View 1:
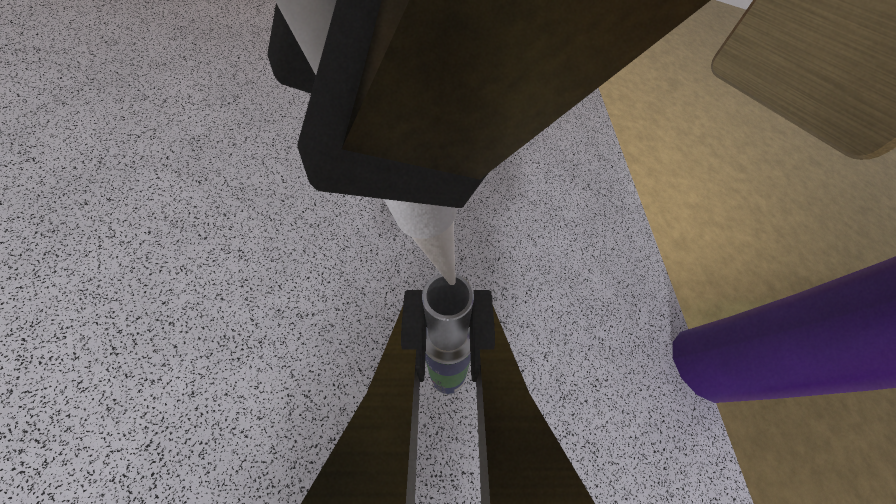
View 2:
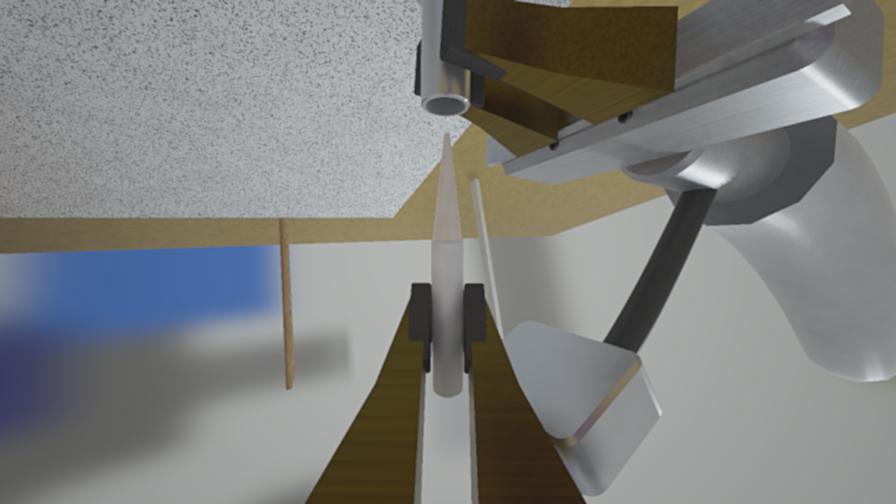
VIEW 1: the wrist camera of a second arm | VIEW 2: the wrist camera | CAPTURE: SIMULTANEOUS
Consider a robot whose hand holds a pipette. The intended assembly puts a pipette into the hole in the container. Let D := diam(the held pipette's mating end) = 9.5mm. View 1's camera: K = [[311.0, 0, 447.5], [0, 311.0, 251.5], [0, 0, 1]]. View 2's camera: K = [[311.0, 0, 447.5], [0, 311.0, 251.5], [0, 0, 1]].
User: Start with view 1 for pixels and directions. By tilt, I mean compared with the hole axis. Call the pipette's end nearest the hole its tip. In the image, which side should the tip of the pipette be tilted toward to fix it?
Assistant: Left
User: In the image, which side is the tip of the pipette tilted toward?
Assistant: Right
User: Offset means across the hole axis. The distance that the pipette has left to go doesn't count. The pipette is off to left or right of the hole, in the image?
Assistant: Right
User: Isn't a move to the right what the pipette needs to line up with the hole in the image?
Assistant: No
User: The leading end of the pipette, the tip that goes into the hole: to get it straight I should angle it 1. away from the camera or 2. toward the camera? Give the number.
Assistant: 2
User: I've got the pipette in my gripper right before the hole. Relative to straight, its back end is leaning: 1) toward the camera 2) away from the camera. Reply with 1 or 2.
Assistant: 1
